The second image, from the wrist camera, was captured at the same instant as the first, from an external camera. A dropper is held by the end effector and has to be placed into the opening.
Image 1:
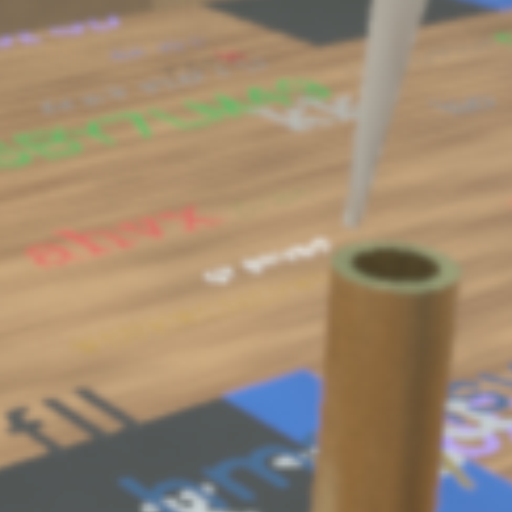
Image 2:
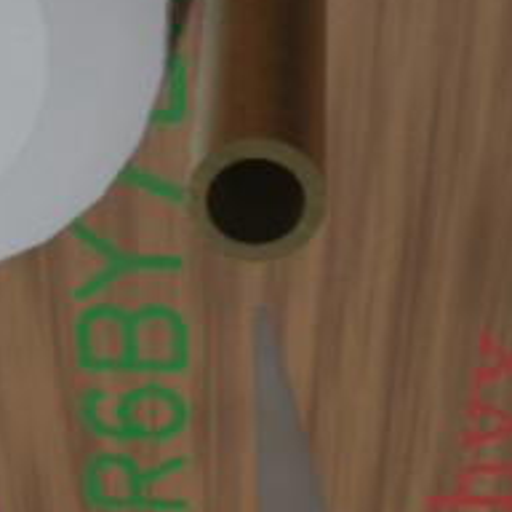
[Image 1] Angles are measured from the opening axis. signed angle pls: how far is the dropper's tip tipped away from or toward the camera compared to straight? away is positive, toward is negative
+2°

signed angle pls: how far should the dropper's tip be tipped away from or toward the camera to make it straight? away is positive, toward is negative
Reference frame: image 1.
-2°

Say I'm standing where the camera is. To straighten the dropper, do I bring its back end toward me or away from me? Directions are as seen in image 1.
Away

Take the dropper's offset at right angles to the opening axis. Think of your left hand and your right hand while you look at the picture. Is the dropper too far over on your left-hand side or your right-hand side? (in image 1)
It's too far over on the left-hand side.

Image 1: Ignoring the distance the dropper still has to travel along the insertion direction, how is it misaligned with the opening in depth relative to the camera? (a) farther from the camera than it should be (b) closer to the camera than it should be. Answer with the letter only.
b

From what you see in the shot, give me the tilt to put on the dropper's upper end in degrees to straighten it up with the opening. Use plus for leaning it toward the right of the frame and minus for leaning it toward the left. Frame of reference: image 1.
-7°

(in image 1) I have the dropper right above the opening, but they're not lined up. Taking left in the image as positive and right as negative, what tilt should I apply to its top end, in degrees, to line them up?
7°

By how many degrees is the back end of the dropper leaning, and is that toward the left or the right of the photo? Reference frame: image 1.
7°, toward the right.
